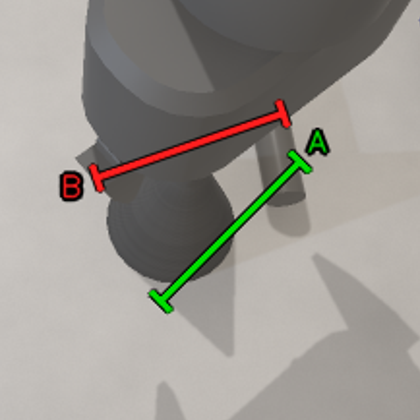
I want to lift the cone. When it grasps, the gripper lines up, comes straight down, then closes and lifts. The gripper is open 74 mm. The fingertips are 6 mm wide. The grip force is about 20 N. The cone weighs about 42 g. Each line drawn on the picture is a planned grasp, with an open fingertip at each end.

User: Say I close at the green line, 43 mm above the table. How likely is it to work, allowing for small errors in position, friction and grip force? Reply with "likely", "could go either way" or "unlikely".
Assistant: unlikely
